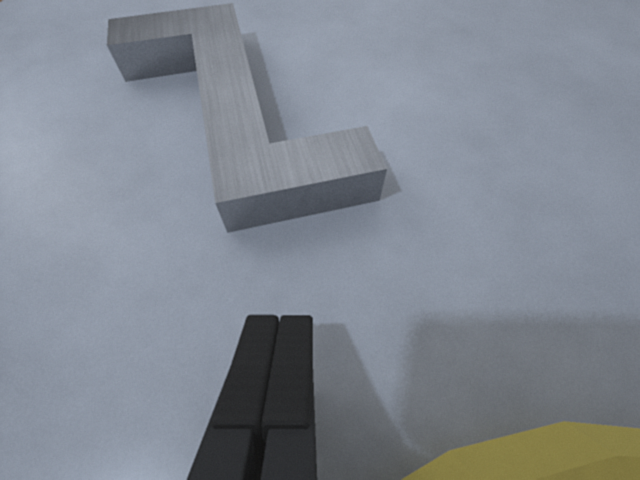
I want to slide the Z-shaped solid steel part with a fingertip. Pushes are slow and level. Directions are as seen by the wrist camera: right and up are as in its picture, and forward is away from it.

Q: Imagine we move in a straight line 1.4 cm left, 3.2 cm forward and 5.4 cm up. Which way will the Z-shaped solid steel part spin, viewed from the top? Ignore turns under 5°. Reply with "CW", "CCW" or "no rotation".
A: no rotation

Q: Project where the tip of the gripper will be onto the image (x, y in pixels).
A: (250, 162)
